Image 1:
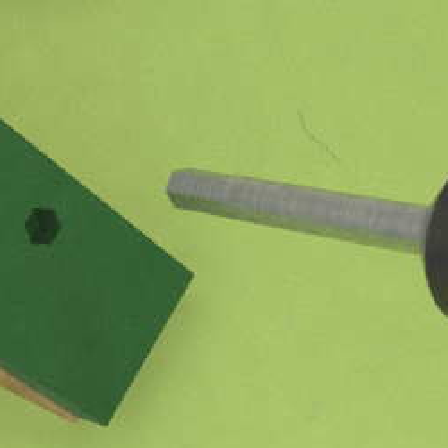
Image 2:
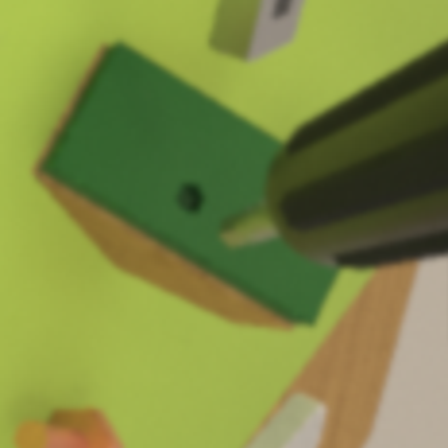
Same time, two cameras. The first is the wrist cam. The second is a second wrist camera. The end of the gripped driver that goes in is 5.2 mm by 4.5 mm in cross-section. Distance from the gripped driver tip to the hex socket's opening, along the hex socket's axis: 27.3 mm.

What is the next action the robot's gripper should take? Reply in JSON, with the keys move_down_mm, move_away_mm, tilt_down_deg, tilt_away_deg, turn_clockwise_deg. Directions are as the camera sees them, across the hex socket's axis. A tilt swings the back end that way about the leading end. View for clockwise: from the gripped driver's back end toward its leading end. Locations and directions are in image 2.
{"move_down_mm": -6.3, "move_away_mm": 4.1, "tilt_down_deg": 5, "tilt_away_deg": 7, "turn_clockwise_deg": 14}
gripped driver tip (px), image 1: [180, 187]
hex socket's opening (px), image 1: [43, 226]
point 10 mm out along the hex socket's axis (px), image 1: [80, 231]
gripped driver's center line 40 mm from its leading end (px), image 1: [438, 233]
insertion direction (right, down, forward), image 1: [-0.66, -0.12, 0.74]
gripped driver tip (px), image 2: [233, 231]
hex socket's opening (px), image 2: [190, 198]
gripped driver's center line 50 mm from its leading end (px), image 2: [351, 188]
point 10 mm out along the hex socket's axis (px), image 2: [211, 195]
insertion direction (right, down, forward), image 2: [-0.19, 0.12, 0.97]
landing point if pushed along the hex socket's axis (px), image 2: [173, 235]
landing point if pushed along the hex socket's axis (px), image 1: [69, 180]
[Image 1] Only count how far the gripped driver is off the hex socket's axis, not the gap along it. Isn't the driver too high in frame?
Yes
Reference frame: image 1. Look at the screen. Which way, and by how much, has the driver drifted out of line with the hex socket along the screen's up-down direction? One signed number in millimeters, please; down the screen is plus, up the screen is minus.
-7 mm
